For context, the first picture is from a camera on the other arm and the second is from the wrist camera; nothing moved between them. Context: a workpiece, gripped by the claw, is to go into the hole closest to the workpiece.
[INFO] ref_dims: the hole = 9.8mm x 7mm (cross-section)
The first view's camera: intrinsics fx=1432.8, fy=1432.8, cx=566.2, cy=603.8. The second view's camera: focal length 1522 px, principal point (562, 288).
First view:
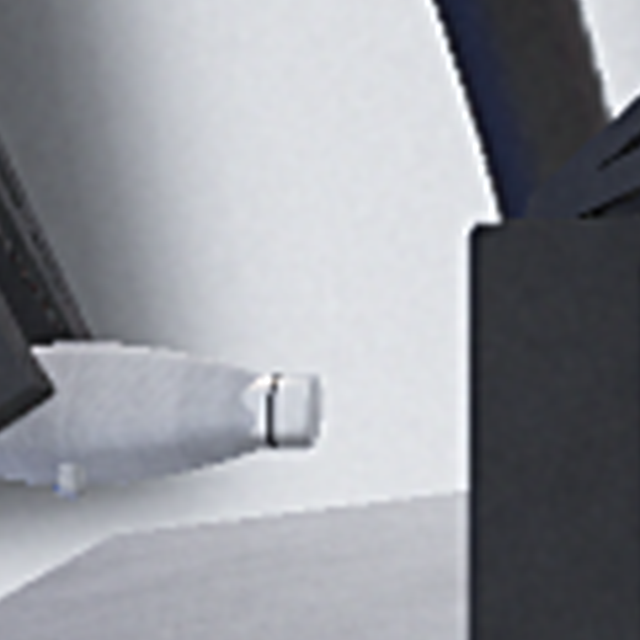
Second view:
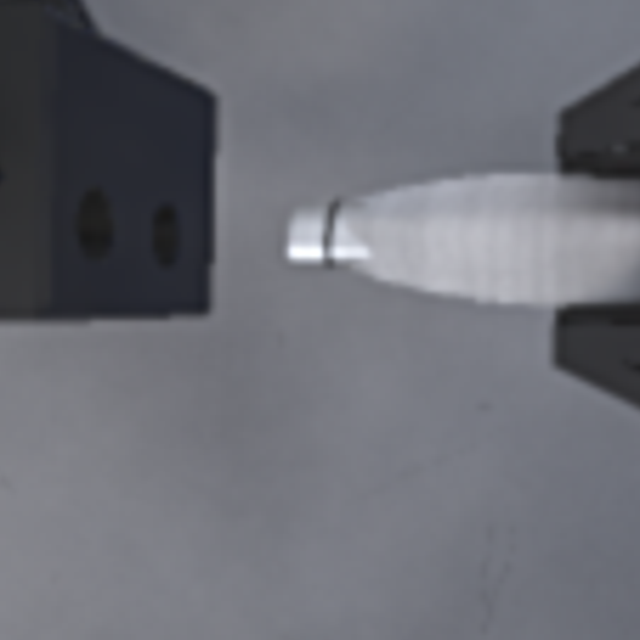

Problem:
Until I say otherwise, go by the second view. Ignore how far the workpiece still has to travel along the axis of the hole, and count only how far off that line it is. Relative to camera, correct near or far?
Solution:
Near
